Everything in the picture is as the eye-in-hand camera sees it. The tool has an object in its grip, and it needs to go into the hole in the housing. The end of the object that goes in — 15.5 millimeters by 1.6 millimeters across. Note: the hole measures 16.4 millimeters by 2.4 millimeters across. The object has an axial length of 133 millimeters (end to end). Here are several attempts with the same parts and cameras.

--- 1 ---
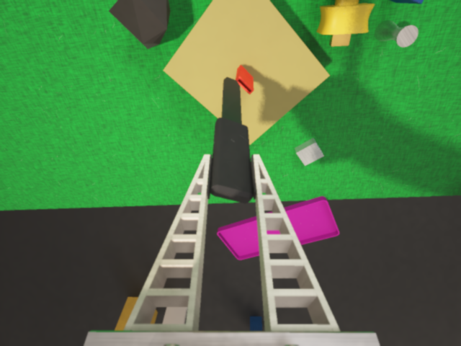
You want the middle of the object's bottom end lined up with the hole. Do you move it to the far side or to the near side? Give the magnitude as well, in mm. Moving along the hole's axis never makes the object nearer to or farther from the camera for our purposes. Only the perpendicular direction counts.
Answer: far side, 8 mm
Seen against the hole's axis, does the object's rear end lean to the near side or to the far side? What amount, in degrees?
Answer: far side, 10.9 deg
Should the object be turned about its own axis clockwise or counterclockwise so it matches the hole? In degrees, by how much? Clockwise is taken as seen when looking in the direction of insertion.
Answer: clockwise, 20.4 deg
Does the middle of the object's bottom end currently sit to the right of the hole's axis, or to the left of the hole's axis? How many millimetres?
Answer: left, 13 mm
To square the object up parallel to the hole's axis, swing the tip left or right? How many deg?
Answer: right, 4.4 deg
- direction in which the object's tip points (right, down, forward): [0.00, -0.74, 0.67]

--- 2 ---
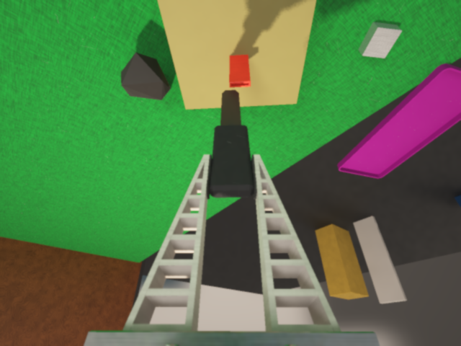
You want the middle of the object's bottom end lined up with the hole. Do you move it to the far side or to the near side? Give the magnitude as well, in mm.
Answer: near side, 4 mm
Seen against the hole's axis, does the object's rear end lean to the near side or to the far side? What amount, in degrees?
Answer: near side, 11.4 deg
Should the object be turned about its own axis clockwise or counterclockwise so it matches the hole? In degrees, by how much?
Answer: counterclockwise, 2.5 deg
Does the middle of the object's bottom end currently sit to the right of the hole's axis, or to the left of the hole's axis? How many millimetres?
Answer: left, 9 mm
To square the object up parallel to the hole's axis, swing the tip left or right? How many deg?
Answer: right, 0.7 deg
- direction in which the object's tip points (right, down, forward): [-0.01, -0.67, 0.75]

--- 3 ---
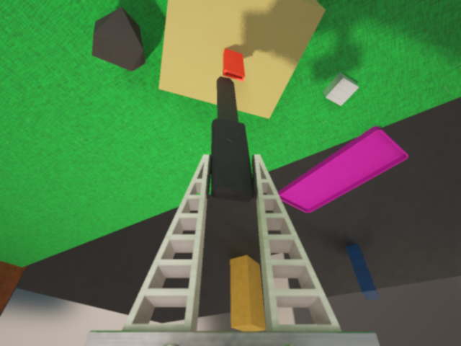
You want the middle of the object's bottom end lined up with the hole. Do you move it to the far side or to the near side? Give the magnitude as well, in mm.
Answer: near side, 1 mm
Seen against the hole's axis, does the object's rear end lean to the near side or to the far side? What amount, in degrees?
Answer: far side, 0.5 deg
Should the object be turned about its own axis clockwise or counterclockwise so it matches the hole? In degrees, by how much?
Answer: clockwise, 4.2 deg
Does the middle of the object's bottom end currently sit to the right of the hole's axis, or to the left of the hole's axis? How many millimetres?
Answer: left, 8 mm
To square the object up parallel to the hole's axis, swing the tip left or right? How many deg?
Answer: right, 2.0 deg
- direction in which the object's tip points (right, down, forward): [-0.05, -0.75, 0.66]

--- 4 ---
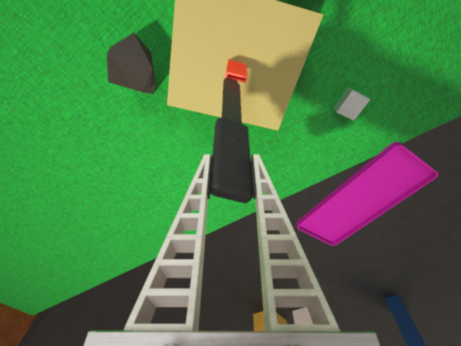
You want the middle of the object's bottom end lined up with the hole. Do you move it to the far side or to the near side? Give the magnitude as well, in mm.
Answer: near side, 1 mm
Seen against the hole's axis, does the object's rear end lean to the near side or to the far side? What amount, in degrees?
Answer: far side, 10.9 deg
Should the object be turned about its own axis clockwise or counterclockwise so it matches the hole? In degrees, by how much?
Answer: counterclockwise, 9.1 deg
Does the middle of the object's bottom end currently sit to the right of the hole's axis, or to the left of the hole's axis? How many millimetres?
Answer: left, 4 mm
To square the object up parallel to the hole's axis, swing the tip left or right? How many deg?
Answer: right, 1.5 deg
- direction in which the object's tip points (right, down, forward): [0.00, -0.74, 0.67]

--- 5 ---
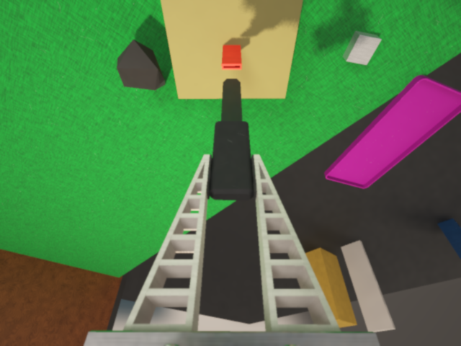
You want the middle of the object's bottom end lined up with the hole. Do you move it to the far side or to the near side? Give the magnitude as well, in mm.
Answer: 0 mm
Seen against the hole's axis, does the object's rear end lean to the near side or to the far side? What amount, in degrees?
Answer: 0.0 deg
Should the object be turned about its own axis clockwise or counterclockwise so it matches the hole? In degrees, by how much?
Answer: 0.0 deg
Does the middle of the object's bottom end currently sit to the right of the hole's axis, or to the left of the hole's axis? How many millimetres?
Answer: 0 mm
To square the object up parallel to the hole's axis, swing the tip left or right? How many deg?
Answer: 0.0 deg
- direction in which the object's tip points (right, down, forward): [0.00, -0.74, 0.67]
